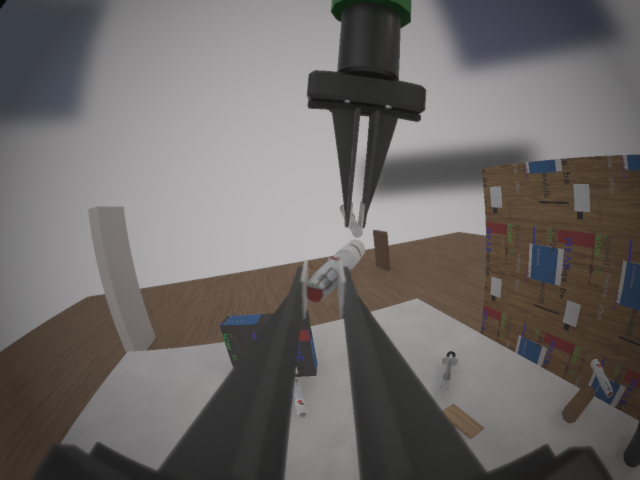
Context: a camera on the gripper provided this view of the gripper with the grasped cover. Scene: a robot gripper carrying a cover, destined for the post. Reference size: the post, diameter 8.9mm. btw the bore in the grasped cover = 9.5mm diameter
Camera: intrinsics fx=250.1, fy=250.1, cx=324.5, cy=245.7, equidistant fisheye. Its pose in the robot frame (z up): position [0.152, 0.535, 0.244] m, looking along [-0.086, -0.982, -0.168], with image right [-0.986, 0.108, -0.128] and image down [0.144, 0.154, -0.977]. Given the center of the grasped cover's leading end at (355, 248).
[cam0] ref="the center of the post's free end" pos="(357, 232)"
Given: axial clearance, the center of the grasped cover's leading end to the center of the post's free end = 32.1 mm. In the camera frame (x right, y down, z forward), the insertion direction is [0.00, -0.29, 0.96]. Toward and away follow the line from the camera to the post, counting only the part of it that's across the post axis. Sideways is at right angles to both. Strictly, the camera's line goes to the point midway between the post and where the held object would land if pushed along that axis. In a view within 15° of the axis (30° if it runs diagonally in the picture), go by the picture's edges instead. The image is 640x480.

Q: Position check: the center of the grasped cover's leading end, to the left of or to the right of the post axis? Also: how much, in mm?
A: Left, 6.4 mm

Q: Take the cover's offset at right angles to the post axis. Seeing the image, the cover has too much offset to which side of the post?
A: The left

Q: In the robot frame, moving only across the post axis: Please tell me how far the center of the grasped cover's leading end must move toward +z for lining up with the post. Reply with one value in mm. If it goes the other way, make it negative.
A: 3.1

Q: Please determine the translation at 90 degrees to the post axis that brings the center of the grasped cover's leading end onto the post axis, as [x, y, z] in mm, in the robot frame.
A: [-5.6, 1.1, 3.1]

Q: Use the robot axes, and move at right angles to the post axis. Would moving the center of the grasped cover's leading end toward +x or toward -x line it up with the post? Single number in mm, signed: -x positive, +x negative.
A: 5.6

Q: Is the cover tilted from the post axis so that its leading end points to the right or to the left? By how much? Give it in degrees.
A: Right, 20 deg

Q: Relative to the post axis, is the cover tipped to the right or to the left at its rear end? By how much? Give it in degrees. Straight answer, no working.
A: Left, 20 deg
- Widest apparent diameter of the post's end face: 11 px
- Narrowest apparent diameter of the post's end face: 10 px
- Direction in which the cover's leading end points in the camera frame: [0.38, -0.27, 0.88]
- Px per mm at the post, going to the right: 1.2
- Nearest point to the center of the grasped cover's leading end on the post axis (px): (363, 243)
